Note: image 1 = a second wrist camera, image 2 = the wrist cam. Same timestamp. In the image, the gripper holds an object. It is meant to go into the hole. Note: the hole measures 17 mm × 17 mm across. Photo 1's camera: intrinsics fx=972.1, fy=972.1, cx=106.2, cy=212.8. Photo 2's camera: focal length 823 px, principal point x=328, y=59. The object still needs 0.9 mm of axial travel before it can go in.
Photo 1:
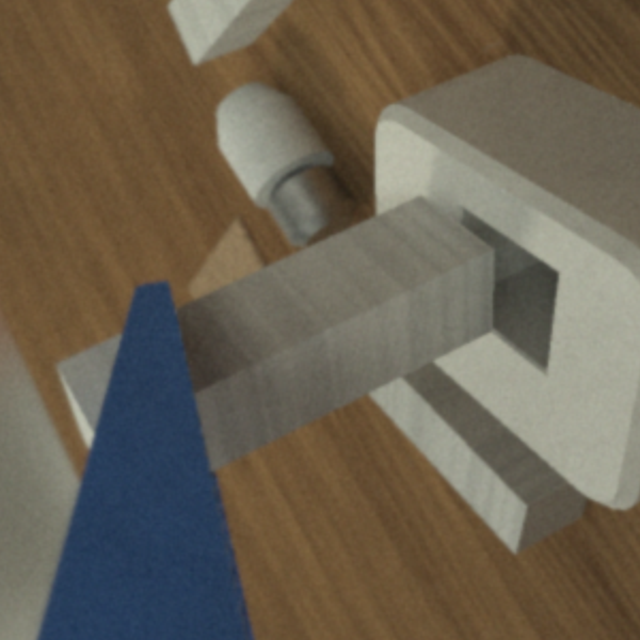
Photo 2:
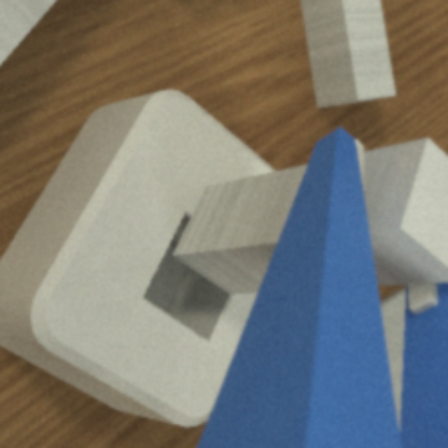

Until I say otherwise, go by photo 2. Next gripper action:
Swing the object's tail end 3.5° down in the image, pivoting on its tip. Move the object 6.8 mm down in the image and 3.7 mm towards the camera. Then push it straight in.
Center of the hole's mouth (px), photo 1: x=501, y=288
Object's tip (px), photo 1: x=456, y=262
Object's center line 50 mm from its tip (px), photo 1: x=135, y=416
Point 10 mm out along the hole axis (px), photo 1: x=440, y=318
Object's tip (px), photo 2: x=218, y=240
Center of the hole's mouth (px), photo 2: x=198, y=277
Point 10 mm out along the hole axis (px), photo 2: x=231, y=278
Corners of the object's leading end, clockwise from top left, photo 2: x=205, y=186, x=259, y=226, x=230, y=294, x=172, y=255
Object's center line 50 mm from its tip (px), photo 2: x=412, y=213
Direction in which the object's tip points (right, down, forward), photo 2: [-0.68, 0.23, 0.70]
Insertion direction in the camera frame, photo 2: [-0.70, 0.17, 0.69]
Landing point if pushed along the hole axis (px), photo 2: x=215, y=240
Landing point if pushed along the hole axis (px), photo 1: x=461, y=259
